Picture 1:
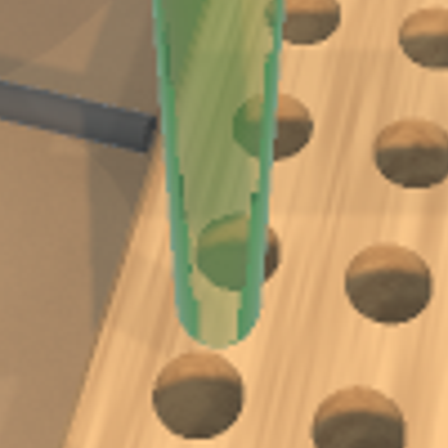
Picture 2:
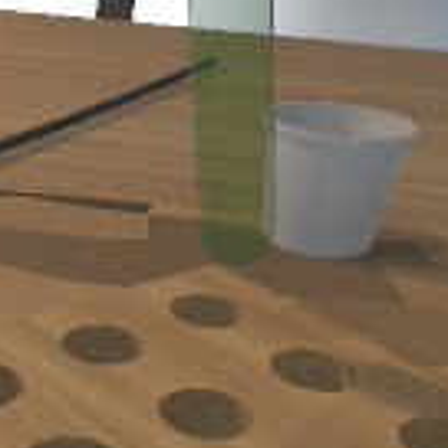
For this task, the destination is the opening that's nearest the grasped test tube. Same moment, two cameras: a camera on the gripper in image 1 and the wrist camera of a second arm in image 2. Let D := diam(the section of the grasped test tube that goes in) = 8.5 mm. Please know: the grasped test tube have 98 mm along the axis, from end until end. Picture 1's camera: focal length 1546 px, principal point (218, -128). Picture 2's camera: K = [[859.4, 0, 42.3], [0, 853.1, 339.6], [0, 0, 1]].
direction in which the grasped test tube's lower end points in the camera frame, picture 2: [0.12, 0.90, 0.41]
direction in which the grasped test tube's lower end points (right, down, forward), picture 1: [0.00, 0.54, 0.84]
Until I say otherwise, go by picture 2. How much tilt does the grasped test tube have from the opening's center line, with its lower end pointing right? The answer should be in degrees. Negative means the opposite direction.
10
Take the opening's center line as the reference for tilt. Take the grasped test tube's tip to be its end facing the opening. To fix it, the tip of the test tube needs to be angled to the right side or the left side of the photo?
It needs to be angled to the left side.
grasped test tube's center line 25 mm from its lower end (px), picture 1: (218, 230)
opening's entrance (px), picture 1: (198, 394)
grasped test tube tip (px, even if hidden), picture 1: (218, 315)
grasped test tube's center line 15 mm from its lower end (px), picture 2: (234, 134)
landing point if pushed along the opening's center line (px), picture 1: (222, 354)
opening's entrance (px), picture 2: (206, 310)
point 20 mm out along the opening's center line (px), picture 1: (186, 303)
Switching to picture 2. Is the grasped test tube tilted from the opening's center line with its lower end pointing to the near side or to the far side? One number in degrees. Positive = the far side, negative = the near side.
-2
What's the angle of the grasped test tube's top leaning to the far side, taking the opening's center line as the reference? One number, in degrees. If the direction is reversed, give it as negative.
2
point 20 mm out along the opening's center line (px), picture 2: (230, 156)
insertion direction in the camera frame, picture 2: [-0.04, 0.87, 0.48]
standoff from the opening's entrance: 8.8 mm
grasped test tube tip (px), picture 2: (238, 262)
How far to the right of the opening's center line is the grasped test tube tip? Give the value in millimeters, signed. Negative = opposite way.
2.8
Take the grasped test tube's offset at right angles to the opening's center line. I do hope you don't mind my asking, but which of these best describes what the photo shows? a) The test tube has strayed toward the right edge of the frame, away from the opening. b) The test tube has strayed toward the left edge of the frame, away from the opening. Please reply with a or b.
a
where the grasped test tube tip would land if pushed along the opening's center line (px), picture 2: (227, 328)
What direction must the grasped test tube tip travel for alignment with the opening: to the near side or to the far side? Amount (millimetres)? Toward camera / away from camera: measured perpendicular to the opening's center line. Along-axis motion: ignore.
4.2 mm to the far side
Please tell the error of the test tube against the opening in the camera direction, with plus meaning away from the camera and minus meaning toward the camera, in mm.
-4.2 mm
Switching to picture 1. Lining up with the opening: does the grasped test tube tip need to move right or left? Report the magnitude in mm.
3.0 mm left
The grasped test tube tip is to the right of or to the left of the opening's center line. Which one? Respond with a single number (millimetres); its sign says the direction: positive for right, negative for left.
3.0
